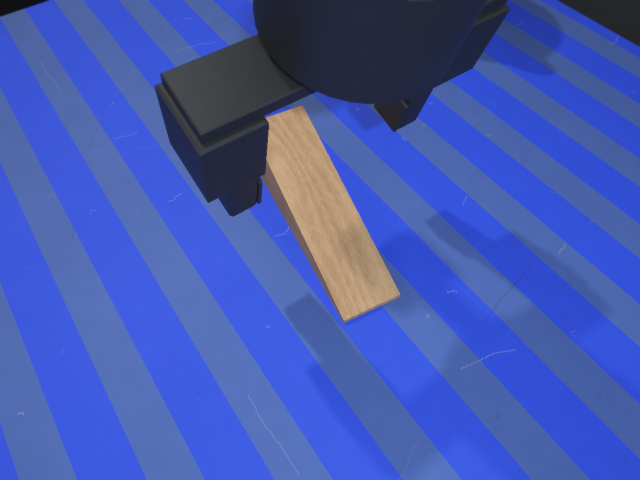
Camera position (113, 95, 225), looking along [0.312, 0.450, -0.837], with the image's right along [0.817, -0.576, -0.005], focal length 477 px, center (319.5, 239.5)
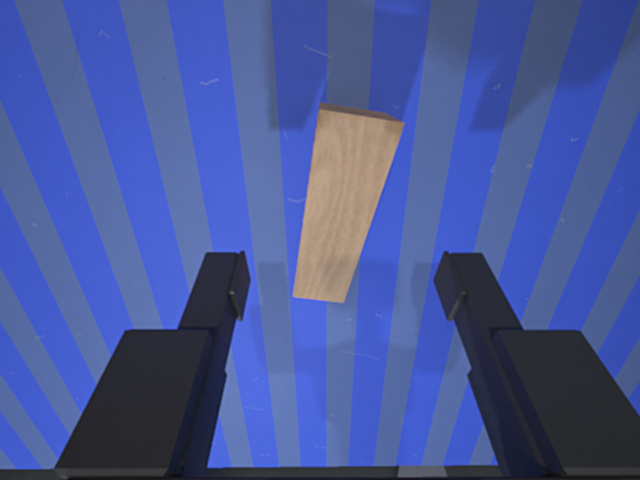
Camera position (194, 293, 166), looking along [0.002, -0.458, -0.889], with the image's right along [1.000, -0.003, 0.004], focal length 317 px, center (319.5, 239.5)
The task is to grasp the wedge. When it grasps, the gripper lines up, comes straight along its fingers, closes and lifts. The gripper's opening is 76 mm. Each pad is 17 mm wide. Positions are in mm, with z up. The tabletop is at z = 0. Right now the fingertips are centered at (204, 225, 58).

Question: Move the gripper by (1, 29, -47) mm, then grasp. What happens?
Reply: It's held firmly, and lifts cleanly.

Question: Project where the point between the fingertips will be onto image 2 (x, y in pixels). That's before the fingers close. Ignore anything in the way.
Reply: (341, 164)

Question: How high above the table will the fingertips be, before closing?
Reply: 11 mm

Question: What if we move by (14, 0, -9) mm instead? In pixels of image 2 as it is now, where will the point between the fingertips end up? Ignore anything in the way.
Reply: (374, 253)

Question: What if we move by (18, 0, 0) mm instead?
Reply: (388, 265)

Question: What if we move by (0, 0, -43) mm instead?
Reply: (337, 222)
